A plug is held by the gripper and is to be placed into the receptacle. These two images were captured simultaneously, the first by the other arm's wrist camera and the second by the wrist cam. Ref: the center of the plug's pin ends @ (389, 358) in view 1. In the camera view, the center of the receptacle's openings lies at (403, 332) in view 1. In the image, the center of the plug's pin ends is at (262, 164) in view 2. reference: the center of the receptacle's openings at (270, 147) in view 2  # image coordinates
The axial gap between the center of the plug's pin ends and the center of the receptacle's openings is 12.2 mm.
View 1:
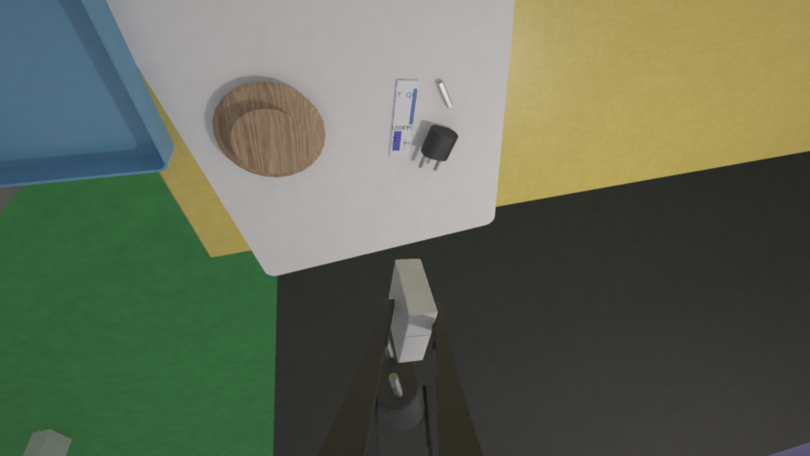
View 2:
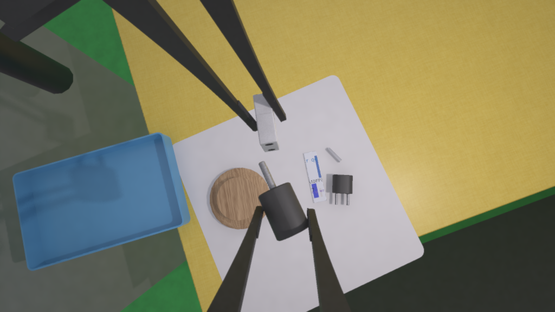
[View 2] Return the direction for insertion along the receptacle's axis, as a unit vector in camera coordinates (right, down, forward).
[-0.15, -0.97, 0.17]
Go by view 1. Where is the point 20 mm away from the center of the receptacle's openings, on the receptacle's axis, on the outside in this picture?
(398, 355)
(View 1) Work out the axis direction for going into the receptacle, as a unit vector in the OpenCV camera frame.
[0.15, -0.77, -0.63]
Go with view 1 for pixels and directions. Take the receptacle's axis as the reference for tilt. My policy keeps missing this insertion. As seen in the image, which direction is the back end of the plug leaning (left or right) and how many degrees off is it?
Right, 15 degrees
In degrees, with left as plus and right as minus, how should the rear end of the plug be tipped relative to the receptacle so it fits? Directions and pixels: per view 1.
+15°
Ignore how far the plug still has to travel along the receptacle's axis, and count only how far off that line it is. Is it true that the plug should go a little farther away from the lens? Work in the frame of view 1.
Yes
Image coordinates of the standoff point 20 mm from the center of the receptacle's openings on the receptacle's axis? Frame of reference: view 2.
(274, 175)
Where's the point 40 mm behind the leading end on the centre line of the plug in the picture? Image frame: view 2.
(287, 219)
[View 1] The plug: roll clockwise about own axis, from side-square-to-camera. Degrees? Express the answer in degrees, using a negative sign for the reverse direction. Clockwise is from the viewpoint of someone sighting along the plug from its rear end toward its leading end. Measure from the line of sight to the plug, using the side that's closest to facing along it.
-5
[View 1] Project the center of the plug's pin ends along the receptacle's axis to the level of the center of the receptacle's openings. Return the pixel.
(392, 344)
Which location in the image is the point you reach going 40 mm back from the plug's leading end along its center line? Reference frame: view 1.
(401, 395)
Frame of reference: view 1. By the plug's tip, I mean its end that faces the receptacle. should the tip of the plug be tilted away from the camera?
yes
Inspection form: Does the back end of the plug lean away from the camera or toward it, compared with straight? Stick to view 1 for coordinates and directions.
The back end leans 5° away from the camera.
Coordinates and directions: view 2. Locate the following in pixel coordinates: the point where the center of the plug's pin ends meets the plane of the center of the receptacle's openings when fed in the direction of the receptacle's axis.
(260, 147)
